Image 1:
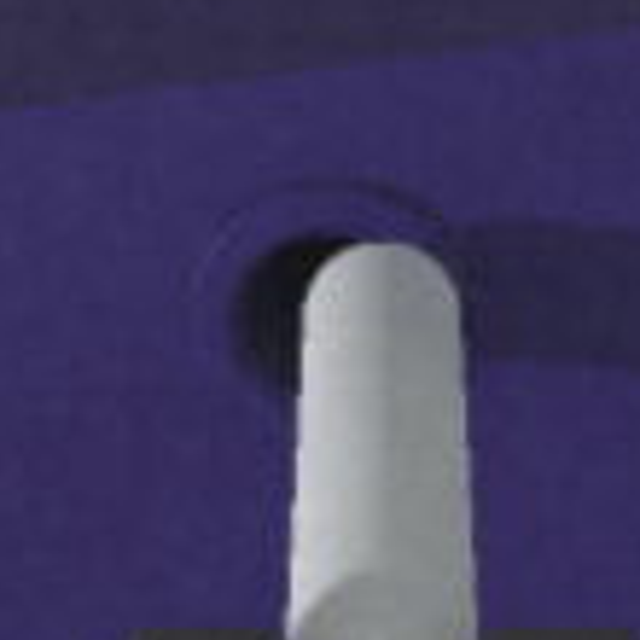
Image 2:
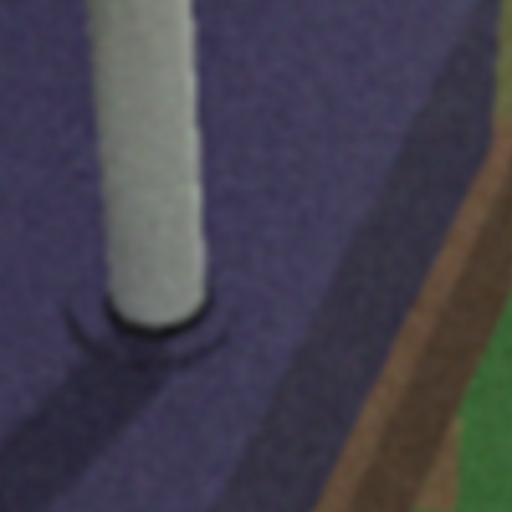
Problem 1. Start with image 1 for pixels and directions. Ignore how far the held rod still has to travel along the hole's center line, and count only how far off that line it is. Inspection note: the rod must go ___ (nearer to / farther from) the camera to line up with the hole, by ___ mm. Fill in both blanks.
Farther from, 2 mm
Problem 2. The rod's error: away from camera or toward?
Toward the camera.
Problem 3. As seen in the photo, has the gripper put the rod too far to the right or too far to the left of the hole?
It has put it too far to the right.
